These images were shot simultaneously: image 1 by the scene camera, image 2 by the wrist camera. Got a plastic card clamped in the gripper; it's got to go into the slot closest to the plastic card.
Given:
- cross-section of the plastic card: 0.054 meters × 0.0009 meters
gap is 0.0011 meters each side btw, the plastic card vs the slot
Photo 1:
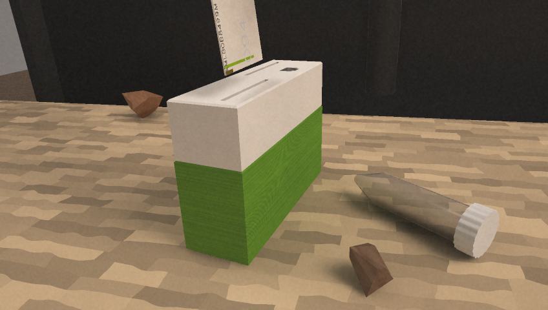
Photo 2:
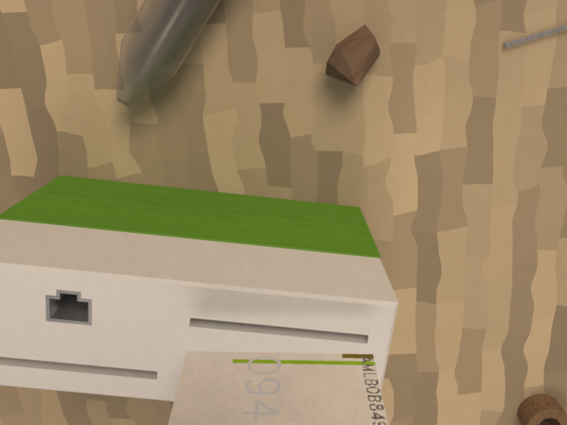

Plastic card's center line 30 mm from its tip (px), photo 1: (236, 11)
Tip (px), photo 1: (245, 66)
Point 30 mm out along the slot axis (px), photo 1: (243, 36)
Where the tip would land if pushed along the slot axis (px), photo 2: (280, 330)
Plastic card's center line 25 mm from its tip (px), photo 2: (278, 418)
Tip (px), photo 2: (279, 353)
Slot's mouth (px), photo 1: (246, 89)
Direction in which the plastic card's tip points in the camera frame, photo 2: [0.01, -0.42, 0.91]
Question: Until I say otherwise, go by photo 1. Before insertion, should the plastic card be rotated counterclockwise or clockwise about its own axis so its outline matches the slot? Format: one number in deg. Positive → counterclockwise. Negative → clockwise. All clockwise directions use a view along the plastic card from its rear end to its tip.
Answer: -5
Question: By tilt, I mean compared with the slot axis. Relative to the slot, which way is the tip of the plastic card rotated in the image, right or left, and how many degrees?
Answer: Right, 6 degrees
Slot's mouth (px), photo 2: (279, 330)
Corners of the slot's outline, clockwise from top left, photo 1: (219, 100), (265, 79), (269, 79), (224, 100)
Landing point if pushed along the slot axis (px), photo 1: (247, 89)
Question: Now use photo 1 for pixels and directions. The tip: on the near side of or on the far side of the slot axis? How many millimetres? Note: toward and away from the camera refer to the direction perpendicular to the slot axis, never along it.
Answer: 0 mm
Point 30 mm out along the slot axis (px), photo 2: (278, 389)
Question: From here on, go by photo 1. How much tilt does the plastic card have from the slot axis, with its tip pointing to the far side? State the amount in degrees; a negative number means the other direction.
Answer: -3
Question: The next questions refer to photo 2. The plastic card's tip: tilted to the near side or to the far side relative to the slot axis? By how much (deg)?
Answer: Near side, 7°
